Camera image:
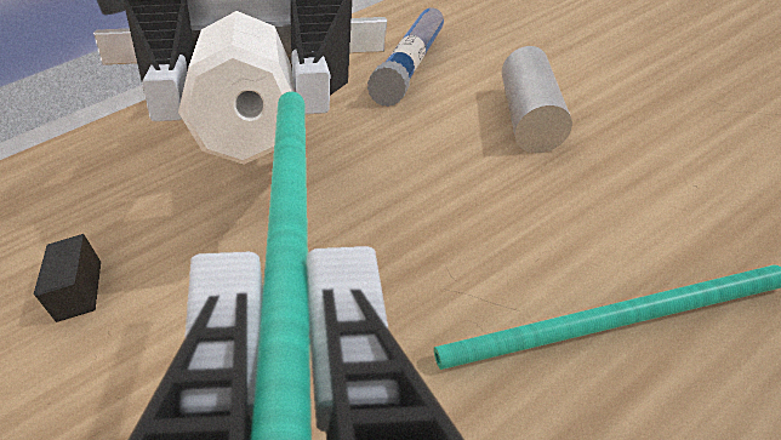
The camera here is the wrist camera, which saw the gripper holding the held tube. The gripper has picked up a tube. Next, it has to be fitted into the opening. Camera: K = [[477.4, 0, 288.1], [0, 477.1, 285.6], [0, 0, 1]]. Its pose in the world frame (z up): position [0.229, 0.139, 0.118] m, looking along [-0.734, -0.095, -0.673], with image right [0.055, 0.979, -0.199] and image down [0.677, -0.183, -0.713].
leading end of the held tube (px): (291, 105)
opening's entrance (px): (249, 105)
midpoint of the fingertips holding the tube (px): (283, 272)
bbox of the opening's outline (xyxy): [235, 91, 263, 118]
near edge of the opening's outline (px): (248, 91)
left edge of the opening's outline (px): (235, 106)
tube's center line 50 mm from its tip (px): (287, 230)
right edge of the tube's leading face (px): (304, 104)
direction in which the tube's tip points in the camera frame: [0.02, -0.69, 0.72]
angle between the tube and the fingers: 14°
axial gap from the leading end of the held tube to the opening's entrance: 20 mm
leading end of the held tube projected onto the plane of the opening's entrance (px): (287, 77)
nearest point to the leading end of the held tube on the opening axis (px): (248, 135)
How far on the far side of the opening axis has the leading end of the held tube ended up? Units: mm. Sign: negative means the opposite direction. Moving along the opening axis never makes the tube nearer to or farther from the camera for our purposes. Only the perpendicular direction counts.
-7
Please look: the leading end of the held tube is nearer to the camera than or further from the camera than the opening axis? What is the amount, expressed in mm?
nearer, 7 mm
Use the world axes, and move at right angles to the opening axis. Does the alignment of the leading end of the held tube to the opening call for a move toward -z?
yes
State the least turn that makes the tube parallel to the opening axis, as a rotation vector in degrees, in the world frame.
[0, -2, 4]
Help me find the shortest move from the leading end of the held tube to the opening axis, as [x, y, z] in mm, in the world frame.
[0.1, -12.0, -5.2]
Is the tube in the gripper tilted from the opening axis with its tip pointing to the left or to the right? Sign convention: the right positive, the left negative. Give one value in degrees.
4
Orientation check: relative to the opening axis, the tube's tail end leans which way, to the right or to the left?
left
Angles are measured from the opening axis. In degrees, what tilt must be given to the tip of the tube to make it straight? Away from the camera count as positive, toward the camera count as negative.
+2°
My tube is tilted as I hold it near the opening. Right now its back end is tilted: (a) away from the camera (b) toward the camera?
a
